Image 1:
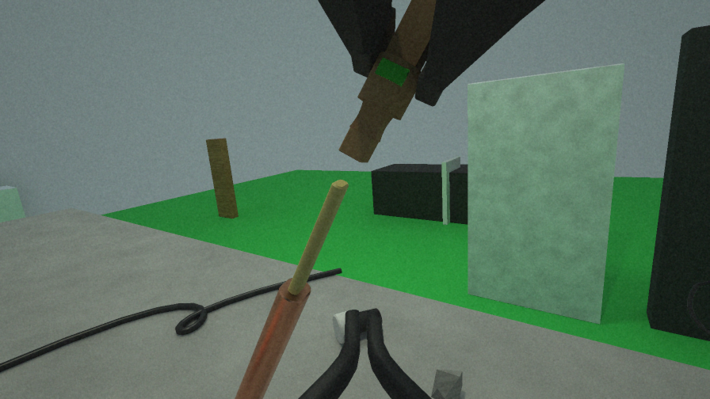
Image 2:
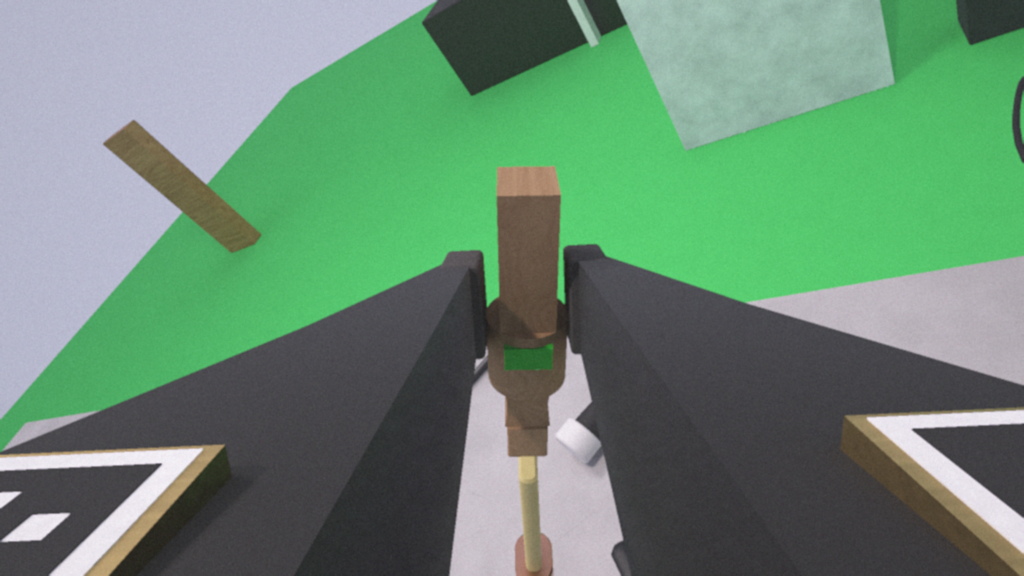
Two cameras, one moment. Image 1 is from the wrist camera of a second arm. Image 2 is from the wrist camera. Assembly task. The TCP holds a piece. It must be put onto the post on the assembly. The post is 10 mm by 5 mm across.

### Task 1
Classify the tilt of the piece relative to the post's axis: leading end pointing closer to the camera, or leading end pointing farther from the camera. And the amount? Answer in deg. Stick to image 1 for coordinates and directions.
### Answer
closer, 9 degrees

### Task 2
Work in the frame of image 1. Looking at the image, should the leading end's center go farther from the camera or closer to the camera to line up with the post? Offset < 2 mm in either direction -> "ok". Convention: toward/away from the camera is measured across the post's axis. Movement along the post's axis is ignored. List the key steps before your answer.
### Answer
Image 1: leading end at (353, 157), post at (341, 183)
Image 2: leading end at (526, 435), post at (527, 464)
Let g be the gap along the axis, d the offset away from image 1's camera, and s the offset to the right in image 1
s ≈ 0.4 mm
In image 1 it looks 10.8 mm out along the axis: 0.95 g + 0.32 d = 10.8
In image 2 it looks 7.0 mm out along the axis: 0.53 g + 0.83 d + 0.17 s = 7.0
Solving: g = 10.9 mm, d = 1.4 mm
Final answer: ok

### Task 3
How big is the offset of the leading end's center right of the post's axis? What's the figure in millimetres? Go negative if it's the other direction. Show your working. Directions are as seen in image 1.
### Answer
Leading end at (353, 157), post at (341, 183)
Gap along the axis ≈ 10.9 mm
Pushed straight on, it lands at (342, 182)
Its miss has a component of 1.1 px right
Scale that way ≈ 2.61 px/mm
Offset = 1.1 / 2.61 = 0.4 mm
Final answer: +0.4

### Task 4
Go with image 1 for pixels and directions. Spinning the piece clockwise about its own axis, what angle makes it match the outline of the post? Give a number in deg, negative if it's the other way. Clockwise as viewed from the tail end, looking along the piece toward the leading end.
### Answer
+1

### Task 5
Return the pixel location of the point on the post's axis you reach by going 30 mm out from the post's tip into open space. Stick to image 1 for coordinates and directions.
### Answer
(373, 108)

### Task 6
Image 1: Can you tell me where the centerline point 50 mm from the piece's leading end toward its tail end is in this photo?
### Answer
(421, 28)

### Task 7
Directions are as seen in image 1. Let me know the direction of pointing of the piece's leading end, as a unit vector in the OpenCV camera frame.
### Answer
[-0.46, 0.87, 0.19]

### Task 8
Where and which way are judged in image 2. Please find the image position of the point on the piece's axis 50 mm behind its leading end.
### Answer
(527, 256)

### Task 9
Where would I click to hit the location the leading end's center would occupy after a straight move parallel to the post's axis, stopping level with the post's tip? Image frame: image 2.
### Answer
(528, 459)

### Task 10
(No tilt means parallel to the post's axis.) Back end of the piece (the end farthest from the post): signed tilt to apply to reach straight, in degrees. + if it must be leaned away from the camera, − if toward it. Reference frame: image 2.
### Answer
-10°
